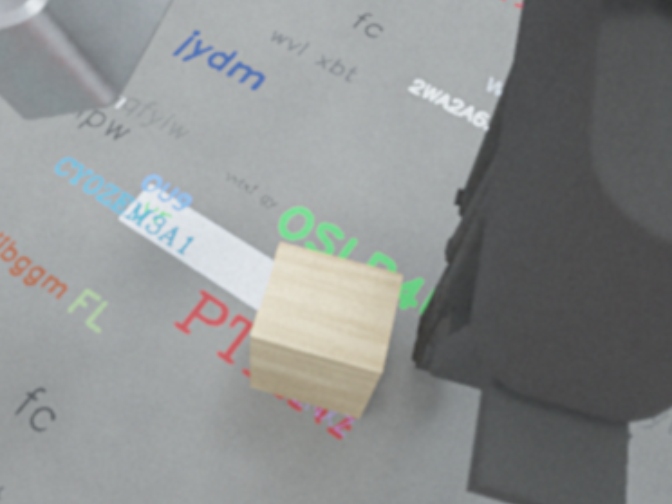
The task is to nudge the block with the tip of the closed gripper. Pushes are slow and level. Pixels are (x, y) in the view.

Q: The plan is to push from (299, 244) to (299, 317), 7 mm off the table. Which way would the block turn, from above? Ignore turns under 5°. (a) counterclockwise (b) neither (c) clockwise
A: a
